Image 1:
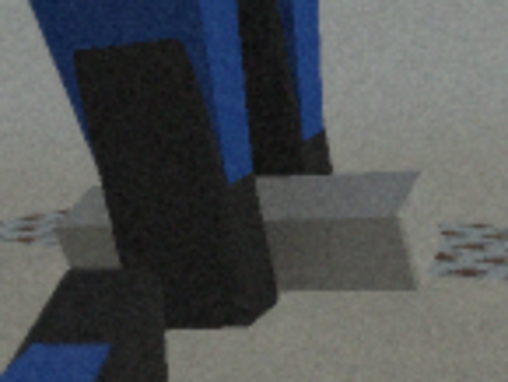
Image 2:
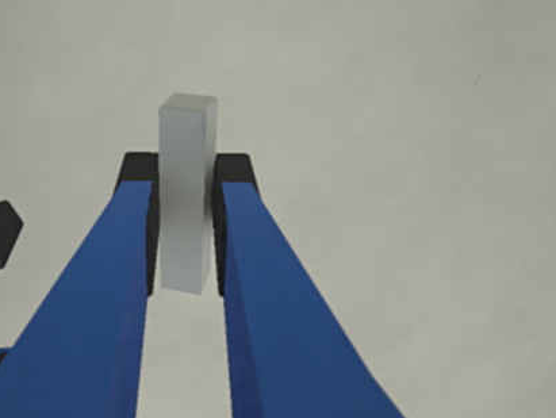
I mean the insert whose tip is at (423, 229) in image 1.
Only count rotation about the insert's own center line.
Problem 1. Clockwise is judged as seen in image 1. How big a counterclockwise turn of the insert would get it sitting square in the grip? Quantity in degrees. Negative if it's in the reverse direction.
-16
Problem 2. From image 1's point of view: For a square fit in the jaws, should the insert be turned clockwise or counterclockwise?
Clockwise
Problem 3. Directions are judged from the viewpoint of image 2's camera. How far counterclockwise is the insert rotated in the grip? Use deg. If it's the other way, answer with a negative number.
-16
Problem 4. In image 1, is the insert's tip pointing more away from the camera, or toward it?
Toward
